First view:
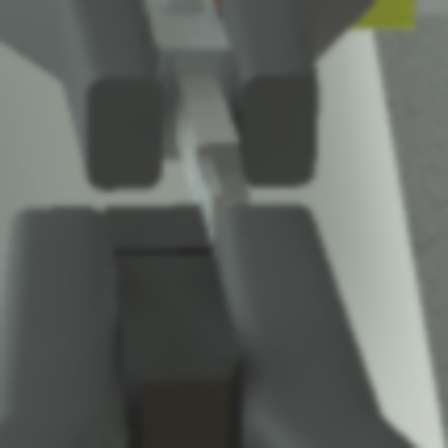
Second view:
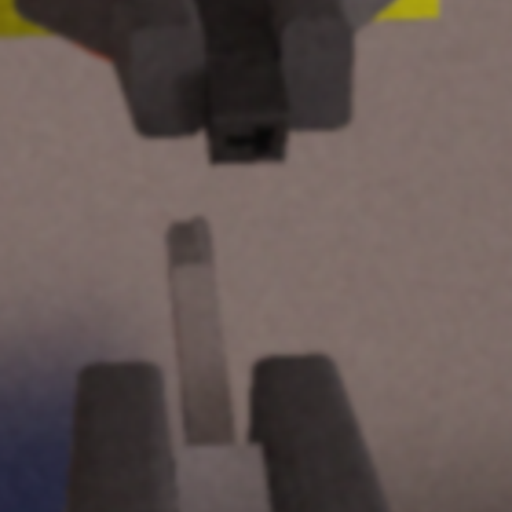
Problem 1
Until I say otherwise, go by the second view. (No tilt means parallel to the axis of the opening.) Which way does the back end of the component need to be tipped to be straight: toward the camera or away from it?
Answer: The back end needs to be tipped toward the camera.
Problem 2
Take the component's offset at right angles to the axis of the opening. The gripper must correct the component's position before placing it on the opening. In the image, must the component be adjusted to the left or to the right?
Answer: To the right
